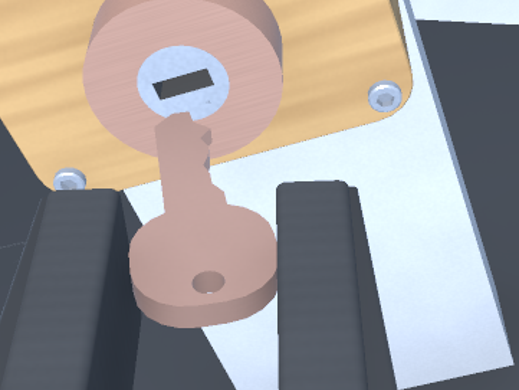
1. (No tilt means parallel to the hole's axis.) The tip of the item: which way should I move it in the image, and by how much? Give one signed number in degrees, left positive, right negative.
-9°
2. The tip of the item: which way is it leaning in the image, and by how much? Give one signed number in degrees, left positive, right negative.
9°
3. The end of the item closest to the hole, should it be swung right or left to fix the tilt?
It should be swung right.
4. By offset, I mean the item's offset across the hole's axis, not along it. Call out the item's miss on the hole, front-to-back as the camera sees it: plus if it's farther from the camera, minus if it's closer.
+1.7 mm
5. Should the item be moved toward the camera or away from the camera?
toward the camera
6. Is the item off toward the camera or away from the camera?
away from the camera
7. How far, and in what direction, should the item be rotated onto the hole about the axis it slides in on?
16 degrees counterclockwise
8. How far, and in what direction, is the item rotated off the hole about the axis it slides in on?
16 degrees clockwise
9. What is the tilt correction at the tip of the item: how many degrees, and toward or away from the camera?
5° toward the camera
